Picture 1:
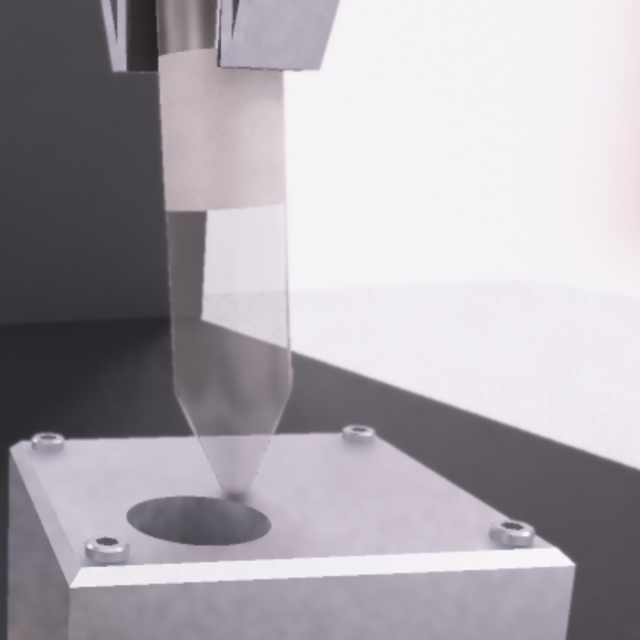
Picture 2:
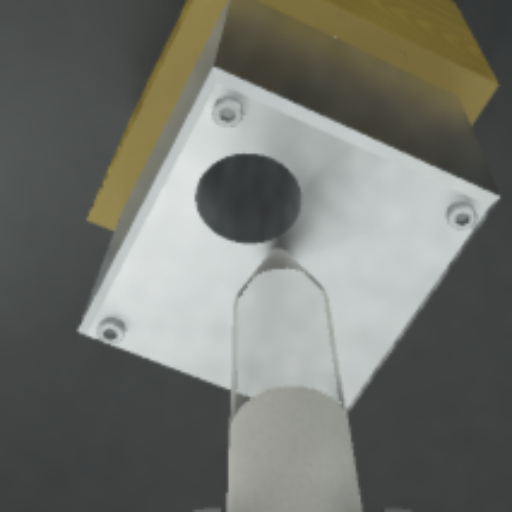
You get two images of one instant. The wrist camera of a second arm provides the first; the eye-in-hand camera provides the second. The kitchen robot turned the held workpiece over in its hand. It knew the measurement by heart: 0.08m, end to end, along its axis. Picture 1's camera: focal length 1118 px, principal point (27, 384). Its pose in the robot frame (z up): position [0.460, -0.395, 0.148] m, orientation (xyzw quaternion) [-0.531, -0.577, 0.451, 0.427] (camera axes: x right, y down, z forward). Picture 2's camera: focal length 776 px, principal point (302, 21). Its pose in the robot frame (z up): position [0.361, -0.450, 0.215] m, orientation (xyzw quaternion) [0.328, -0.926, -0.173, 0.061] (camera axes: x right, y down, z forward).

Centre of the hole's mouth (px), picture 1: (198, 519)
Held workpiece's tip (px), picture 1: (236, 489)
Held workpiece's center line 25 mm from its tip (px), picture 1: (229, 315)
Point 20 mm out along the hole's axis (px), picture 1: (205, 371)
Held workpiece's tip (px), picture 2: (278, 258)
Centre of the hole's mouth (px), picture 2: (248, 199)
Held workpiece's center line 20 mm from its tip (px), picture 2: (283, 332)
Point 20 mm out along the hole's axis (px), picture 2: (240, 274)
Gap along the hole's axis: 1 mm
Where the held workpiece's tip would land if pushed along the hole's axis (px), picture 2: (278, 256)
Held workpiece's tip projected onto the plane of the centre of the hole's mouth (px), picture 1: (236, 492)
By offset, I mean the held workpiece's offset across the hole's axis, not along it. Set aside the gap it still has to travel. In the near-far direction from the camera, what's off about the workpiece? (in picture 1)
It's too far from the camera.
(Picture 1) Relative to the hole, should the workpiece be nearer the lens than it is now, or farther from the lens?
Nearer
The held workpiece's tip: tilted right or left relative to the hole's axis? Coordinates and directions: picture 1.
Right
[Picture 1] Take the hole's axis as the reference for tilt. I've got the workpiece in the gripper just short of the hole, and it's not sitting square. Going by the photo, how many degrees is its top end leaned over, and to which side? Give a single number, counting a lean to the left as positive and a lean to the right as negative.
5°
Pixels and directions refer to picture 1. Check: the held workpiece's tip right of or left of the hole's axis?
Right
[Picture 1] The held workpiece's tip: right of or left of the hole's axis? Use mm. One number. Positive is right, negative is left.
+5
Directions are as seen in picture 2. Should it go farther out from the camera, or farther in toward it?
Farther in toward the camera, 12 mm.
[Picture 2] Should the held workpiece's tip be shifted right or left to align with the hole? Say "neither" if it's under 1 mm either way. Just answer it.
Left
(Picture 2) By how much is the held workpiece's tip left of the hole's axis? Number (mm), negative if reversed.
-6
